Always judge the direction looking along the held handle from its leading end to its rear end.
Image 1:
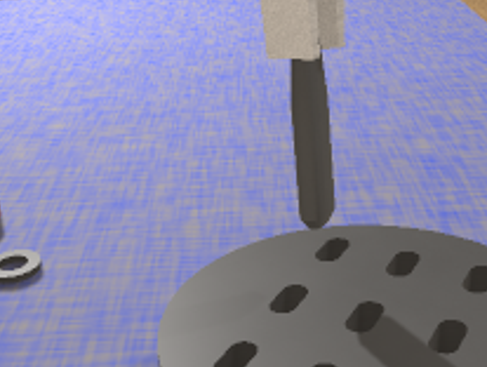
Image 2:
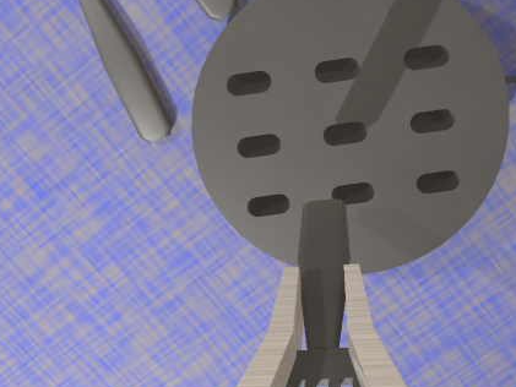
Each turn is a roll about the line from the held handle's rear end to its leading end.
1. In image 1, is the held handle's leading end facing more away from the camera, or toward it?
Away
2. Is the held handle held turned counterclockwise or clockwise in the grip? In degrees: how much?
Clockwise, 2°
